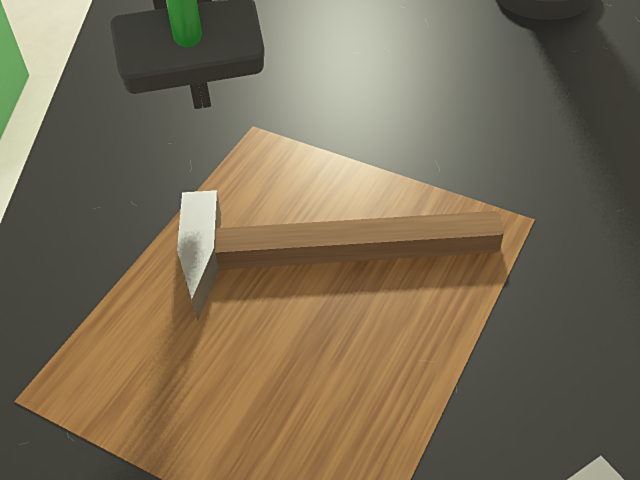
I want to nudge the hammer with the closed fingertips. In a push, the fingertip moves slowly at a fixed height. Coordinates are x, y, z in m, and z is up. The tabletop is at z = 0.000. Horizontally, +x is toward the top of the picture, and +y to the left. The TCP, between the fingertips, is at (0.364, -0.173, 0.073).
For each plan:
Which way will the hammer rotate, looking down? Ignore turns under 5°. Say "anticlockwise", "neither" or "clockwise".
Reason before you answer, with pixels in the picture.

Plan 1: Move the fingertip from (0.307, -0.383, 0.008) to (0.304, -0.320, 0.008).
Center of mass: (218, 243)
Path: (527, 227) to (431, 233)
The line of the push goes through the center of mass.
That leaves almost no lever to turn it.
Answer: neither
